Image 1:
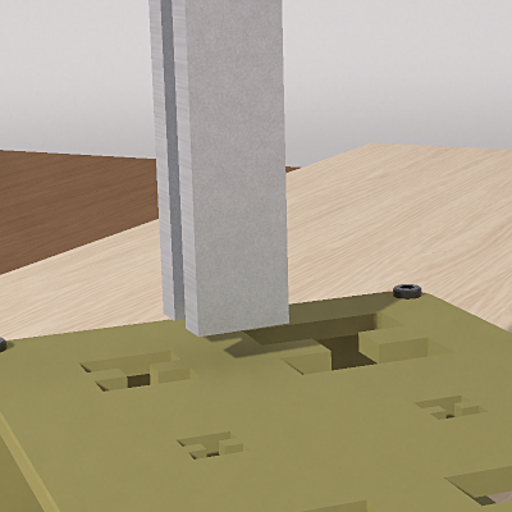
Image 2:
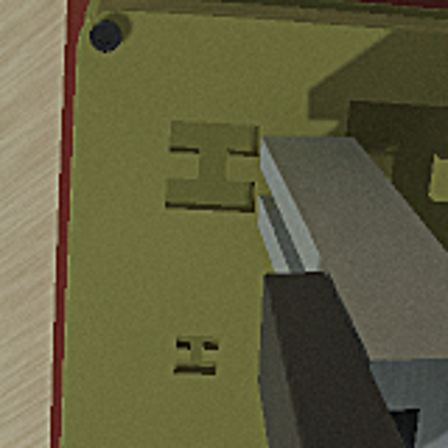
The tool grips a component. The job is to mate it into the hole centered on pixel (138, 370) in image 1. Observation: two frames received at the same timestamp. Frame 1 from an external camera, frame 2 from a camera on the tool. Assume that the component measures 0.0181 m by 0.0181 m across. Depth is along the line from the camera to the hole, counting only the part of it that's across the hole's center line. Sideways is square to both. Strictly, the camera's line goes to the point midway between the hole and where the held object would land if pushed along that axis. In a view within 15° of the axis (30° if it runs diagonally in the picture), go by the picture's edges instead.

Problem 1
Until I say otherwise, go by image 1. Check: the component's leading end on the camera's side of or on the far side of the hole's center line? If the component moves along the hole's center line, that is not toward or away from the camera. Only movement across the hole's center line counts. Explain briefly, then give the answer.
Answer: Image 1: tip at (225, 318), hole at (138, 370)
Image 2: tip at (305, 181), hole at (213, 167)
Let g be the gap along the axis, d the offset away from image 1's camera, and s the offset to the right in image 1
s ≈ 16.7 mm
In image 1 it looks 8.9 mm out along the axis: 0.95 g + 0.31 d - 0.01 s = 8.9
In image 2 it looks 7.6 mm out along the axis: 0.29 g - 0.76 d + 0.58 s = 7.6
Solving: g = 7.7 mm, d = 5.7 mm
Answer: Far side

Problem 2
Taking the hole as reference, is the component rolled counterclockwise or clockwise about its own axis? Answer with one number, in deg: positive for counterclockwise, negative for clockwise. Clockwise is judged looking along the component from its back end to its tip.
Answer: 3

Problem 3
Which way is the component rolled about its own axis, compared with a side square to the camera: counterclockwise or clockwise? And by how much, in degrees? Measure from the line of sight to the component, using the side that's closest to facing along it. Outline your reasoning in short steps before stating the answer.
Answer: Across its tip, its midline runs from (180, 324) to (268, 311)
Square to the camera, that would run from (177, 319) to (273, 316)
So it's rolled about 22° counterclockwise
Answer: Counterclockwise, 22°
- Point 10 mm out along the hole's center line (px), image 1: (135, 318)
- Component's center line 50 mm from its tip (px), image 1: (215, 50)
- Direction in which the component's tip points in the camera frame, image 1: [0.04, 0.96, 0.26]
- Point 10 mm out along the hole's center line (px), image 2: (217, 181)
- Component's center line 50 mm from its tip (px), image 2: (358, 276)
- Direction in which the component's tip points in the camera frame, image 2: [0.00, -0.29, 0.96]
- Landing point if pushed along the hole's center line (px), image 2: (299, 170)
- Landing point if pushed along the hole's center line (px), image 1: (226, 357)
